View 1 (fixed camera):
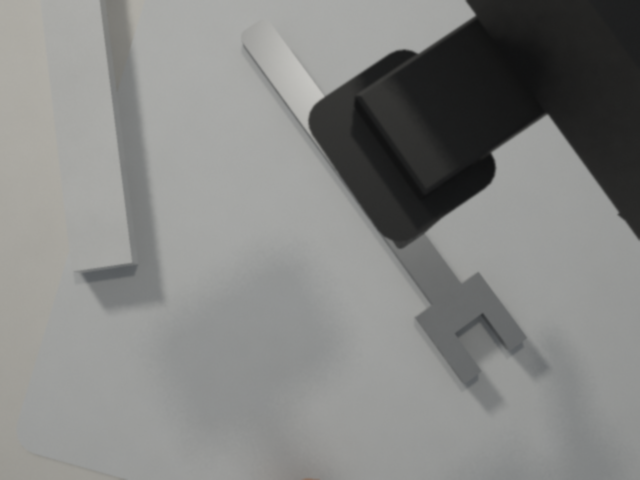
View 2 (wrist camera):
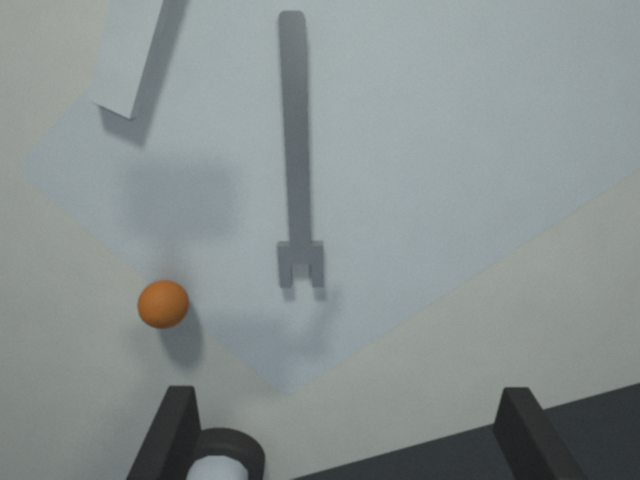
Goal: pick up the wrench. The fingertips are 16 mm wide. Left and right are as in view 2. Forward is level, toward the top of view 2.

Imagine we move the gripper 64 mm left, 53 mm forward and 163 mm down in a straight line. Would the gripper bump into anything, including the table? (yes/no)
no
